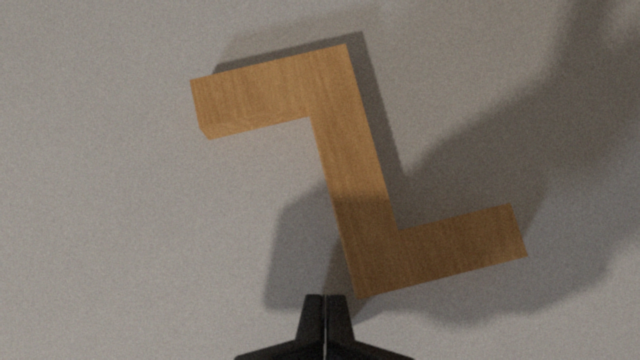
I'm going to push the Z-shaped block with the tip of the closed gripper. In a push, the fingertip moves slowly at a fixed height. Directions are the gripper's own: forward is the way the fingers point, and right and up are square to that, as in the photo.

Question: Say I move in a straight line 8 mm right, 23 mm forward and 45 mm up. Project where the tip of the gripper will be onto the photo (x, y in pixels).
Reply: (349, 172)

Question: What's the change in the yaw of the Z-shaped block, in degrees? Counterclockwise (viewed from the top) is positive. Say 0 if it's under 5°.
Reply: 17

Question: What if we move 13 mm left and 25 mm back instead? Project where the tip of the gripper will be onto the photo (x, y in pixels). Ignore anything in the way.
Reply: (281, 359)

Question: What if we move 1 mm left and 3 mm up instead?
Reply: (322, 307)

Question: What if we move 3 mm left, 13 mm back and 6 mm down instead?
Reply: (316, 354)
